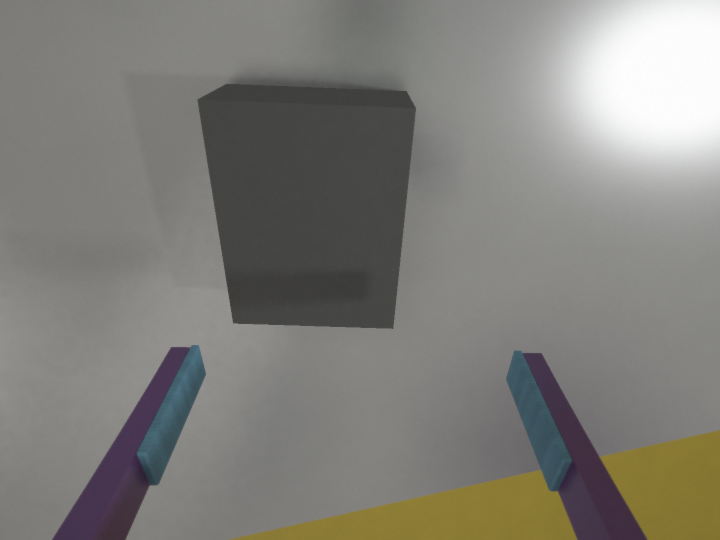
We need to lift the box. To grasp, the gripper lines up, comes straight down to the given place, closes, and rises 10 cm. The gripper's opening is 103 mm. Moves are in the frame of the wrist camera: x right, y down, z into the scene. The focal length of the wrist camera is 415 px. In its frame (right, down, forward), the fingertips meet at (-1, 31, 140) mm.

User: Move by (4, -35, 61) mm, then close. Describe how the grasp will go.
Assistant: A finger hits the box on the way in.

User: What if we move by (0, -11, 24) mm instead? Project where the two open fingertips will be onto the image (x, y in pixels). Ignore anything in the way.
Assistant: (226, 317) and (487, 321)

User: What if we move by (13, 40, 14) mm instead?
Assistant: (253, 460) and (532, 464)

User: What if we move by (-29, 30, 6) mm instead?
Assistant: (127, 439) and (420, 444)

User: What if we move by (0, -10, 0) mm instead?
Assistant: (203, 329) and (509, 335)

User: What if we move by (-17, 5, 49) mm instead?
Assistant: (206, 347) and (433, 351)

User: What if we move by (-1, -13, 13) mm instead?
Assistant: (215, 316) and (494, 321)

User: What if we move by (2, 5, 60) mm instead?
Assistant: (255, 342) and (469, 345)

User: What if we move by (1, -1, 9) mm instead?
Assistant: (216, 351) and (503, 355)
